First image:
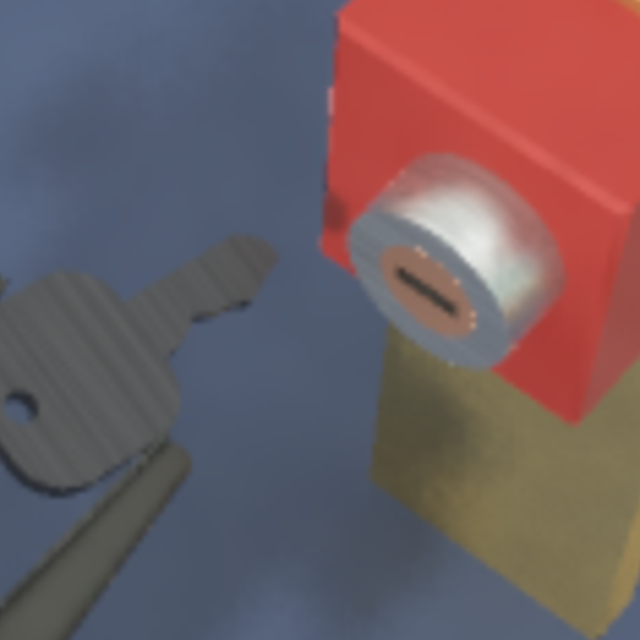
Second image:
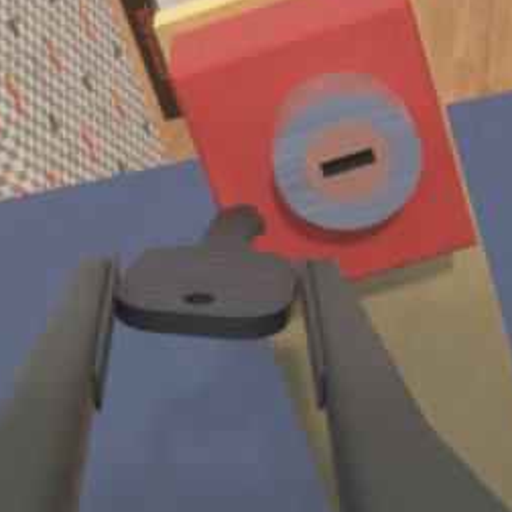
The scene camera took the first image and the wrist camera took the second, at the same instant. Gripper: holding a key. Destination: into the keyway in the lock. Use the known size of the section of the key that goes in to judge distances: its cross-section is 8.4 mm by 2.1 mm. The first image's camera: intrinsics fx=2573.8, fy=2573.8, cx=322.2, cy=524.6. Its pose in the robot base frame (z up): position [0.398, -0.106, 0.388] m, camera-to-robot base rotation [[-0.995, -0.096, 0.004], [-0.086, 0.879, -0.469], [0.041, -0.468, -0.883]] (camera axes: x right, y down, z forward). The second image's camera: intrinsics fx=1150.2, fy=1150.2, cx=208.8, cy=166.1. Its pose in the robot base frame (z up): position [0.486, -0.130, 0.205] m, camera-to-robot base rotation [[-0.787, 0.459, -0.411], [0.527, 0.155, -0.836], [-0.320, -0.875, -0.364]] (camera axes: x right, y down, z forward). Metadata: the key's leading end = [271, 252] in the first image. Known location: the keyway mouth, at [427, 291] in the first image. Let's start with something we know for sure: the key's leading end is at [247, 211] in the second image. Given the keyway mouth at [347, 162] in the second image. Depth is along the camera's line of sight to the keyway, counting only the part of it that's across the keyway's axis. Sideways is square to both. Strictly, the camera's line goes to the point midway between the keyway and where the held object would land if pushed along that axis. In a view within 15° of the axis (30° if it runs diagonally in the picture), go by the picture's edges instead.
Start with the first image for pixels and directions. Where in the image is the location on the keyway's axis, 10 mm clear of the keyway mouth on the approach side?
[375, 345]
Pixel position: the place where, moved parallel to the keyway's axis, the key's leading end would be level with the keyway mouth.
[313, 210]
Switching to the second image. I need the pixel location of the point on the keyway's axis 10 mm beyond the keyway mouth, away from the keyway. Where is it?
[354, 187]
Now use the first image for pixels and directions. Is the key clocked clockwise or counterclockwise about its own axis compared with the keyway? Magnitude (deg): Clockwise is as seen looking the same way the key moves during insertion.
19 degrees clockwise
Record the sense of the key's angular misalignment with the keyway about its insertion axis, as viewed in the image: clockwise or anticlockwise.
clockwise
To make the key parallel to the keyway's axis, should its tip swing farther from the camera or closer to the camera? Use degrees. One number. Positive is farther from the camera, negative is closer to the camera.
-5
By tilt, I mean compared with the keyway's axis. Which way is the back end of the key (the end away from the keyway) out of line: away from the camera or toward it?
Toward it
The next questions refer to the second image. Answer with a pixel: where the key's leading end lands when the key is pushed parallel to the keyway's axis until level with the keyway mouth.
[245, 190]
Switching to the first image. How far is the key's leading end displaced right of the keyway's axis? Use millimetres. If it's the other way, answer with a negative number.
-17
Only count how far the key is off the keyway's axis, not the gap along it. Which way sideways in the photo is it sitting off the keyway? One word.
left
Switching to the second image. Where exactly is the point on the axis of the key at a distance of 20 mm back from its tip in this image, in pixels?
[225, 255]
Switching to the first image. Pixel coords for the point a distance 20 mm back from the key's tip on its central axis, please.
[146, 330]
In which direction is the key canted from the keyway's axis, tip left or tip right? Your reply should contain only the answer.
Right
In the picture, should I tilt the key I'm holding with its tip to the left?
Yes
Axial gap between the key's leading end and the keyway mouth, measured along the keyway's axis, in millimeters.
8 mm
